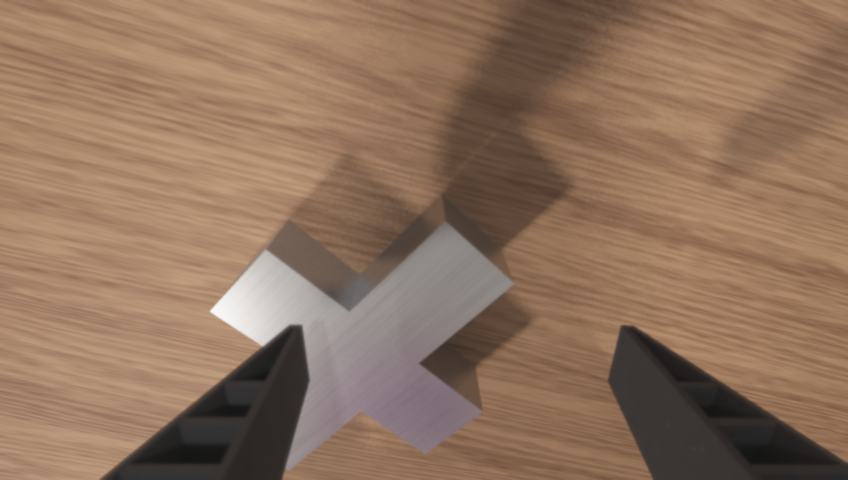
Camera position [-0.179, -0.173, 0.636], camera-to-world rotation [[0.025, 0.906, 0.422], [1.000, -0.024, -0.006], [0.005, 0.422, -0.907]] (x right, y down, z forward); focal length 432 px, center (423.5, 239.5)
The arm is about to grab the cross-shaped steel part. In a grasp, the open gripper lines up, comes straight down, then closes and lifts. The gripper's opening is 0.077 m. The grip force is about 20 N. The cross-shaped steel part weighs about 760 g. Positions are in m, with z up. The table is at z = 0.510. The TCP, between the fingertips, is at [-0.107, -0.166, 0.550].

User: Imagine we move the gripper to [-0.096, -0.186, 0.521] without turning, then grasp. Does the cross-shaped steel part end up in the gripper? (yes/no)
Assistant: no
